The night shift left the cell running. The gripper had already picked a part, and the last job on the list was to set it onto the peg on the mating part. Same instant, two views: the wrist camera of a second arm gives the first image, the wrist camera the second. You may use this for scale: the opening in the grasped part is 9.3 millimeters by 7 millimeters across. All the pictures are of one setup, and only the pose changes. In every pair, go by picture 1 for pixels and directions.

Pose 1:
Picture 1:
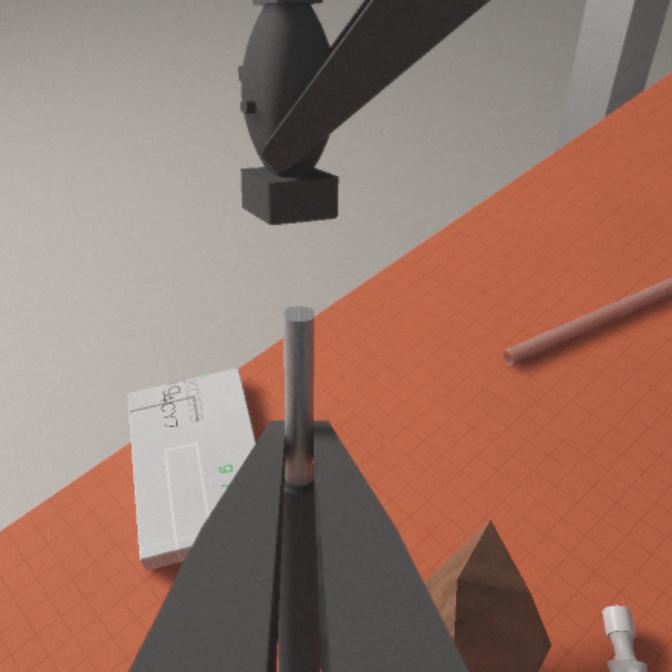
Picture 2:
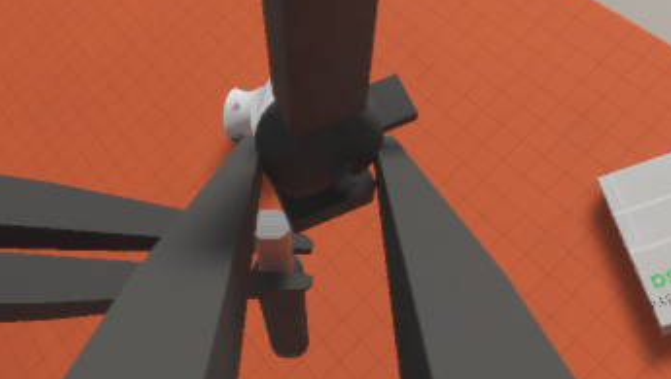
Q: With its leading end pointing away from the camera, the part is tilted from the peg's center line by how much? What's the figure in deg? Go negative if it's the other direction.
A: 0
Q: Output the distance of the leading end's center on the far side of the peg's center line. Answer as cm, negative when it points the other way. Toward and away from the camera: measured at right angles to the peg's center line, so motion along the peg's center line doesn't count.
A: 1.1
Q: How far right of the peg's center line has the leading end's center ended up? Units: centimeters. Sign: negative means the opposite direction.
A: -0.2
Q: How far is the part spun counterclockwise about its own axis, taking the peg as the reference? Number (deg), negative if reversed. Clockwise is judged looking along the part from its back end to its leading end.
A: 24
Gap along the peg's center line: 1.8 cm

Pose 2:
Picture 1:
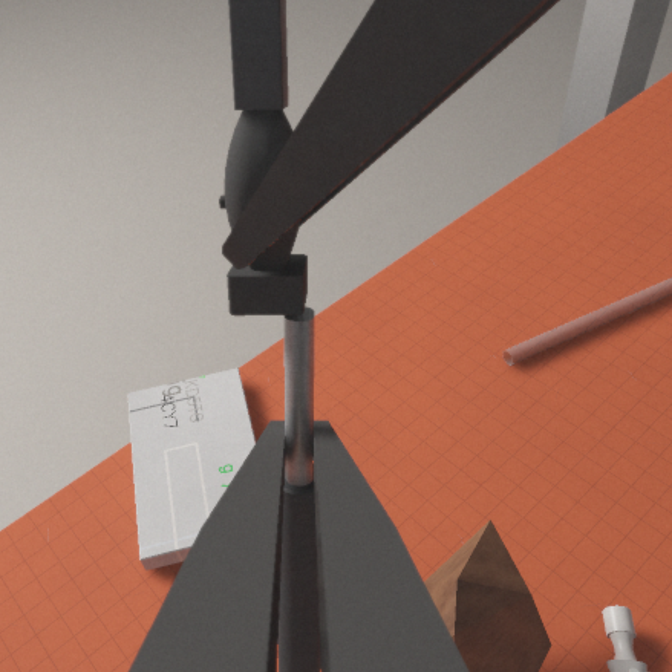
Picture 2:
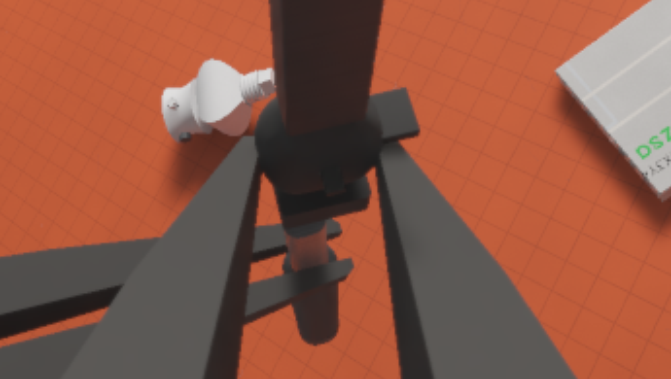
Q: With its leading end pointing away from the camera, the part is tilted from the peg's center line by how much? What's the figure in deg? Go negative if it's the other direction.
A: -3
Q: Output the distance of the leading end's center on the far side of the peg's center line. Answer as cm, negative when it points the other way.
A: 0.5
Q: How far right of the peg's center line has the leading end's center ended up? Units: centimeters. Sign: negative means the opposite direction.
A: -0.6
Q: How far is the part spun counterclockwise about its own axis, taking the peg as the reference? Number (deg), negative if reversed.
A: -4
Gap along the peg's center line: 0.1 cm

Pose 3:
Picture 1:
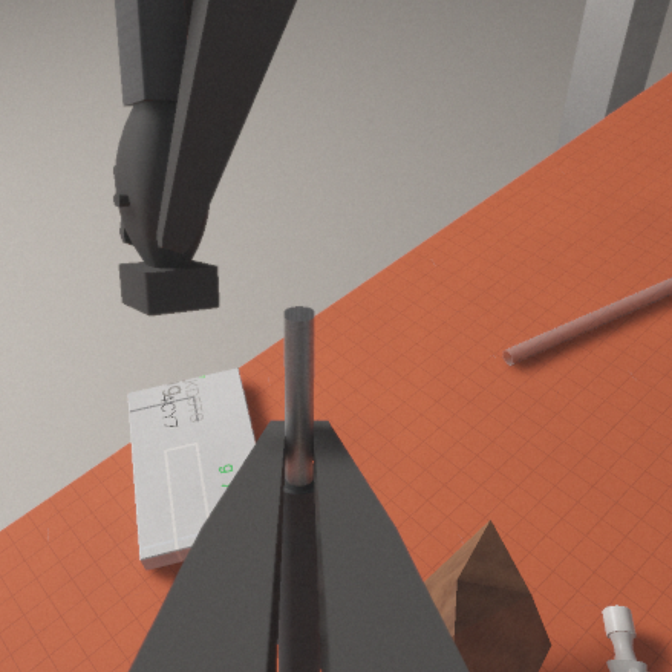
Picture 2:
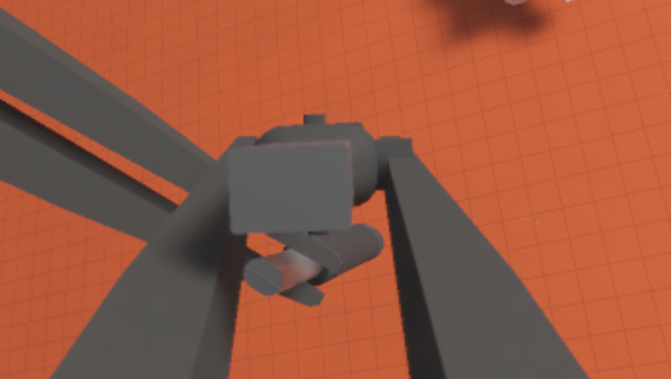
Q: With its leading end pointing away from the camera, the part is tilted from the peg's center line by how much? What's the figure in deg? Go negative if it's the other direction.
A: -10
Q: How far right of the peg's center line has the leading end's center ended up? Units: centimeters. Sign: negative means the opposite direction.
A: -2.6
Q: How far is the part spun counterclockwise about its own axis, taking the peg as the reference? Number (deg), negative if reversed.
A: 32
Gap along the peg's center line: 0.2 cm

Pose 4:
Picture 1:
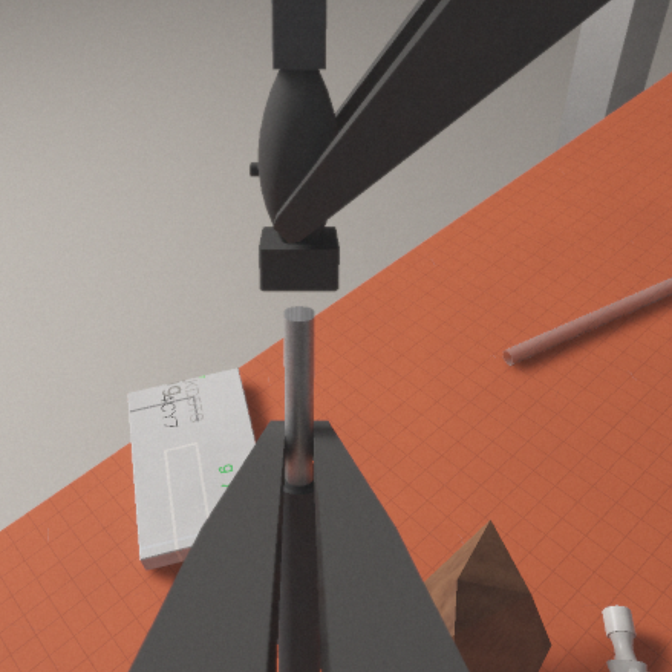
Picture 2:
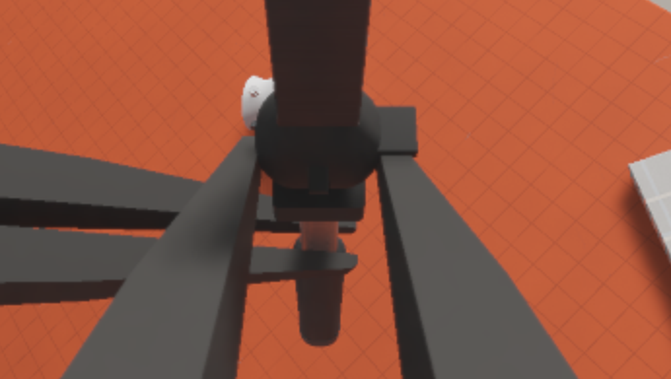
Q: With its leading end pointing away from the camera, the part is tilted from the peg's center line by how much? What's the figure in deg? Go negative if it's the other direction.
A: 0
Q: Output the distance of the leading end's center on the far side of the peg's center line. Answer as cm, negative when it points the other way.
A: 0.0
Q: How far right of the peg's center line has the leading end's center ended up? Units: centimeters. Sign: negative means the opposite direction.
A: 0.0
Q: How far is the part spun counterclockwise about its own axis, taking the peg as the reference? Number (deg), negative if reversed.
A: 0
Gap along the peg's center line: 0.8 cm
